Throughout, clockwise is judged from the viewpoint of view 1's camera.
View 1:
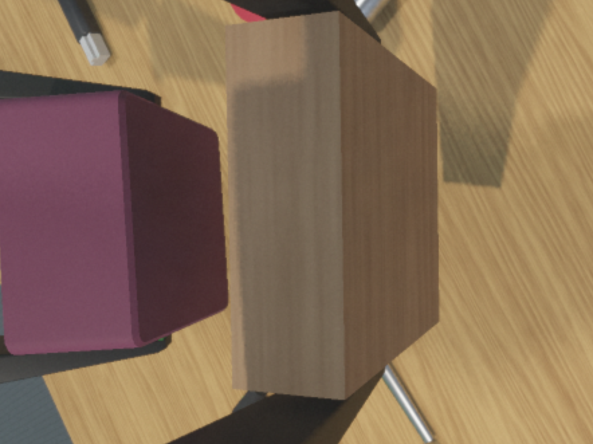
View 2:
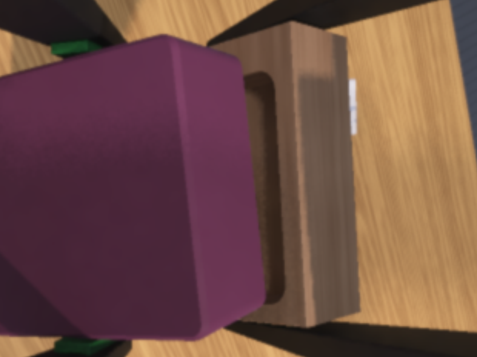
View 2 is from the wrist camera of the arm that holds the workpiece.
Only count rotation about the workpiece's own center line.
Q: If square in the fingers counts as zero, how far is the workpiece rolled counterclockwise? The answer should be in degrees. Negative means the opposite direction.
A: -5.1
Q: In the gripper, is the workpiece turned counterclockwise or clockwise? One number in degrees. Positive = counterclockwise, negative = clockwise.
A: -5.1
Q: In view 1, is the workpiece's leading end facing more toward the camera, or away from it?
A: toward
